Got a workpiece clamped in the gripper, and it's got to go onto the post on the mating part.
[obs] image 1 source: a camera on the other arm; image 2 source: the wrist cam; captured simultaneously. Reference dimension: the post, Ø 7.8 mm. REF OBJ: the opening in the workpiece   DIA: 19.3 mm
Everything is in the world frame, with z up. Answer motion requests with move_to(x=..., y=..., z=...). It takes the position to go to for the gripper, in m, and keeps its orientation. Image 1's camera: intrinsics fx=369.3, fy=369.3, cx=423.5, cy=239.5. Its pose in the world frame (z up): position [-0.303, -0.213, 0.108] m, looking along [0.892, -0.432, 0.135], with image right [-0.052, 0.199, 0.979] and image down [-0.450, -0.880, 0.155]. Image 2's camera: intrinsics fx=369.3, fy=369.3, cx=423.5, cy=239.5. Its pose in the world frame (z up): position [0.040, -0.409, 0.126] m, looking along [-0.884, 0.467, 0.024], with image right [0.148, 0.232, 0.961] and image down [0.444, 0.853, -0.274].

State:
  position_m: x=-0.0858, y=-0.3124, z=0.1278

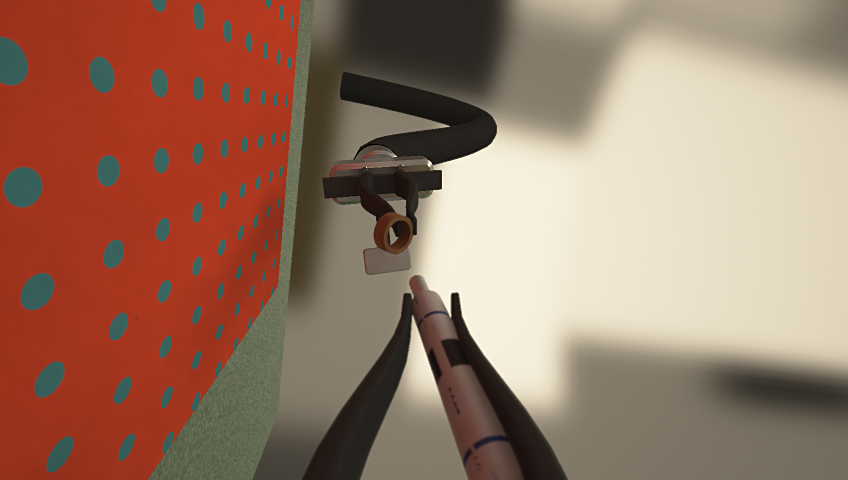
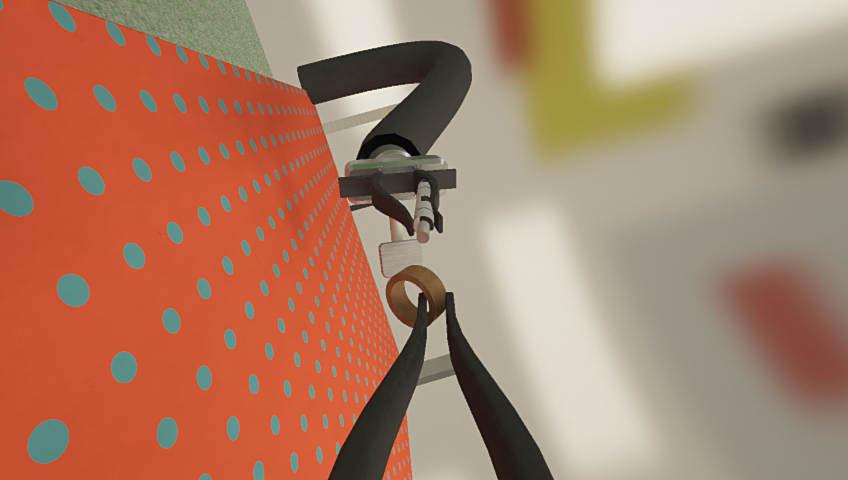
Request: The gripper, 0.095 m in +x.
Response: move_to(x=0.0092, y=-0.3124, z=0.1278)
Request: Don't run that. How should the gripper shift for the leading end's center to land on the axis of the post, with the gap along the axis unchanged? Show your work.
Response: Now at x=-0.0858, y=-0.3124, z=0.1278
Move by x=-0.0001, y=0.0006, z=-0.0014
x: -0.0858 - 0.0001 = -0.0859
y: -0.3124 + 0.0006 = -0.3118
z: 0.1278 - 0.0014 = 0.1264
=> move_to(x=-0.0859, y=-0.3118, z=0.1264)
